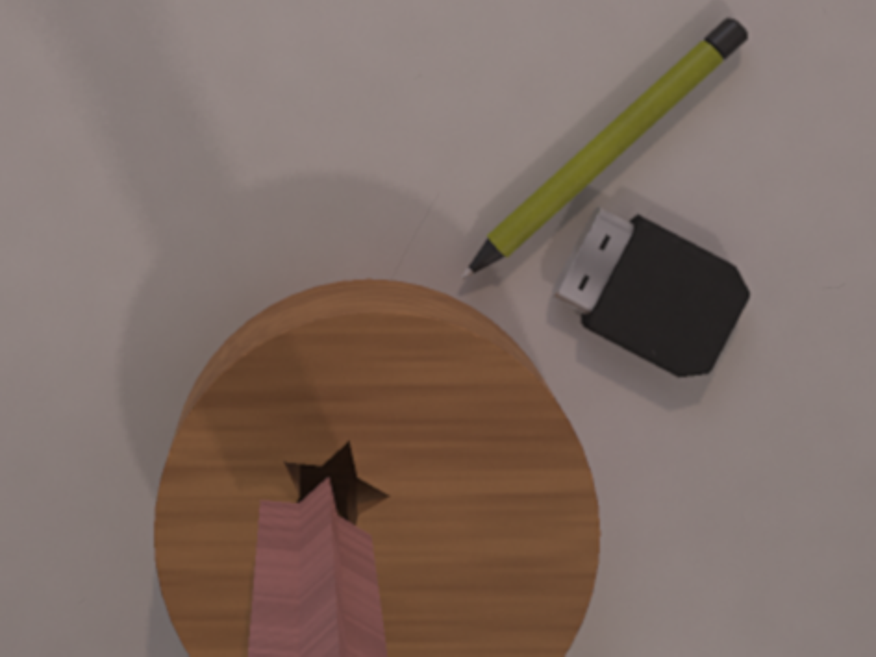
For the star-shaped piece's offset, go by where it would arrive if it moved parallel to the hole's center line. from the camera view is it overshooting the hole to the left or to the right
to the left
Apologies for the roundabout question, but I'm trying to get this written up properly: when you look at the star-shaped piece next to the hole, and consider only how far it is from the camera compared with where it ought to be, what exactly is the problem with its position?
It's too far from the camera
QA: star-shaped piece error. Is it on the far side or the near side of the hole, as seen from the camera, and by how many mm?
Far side, 2.4 mm
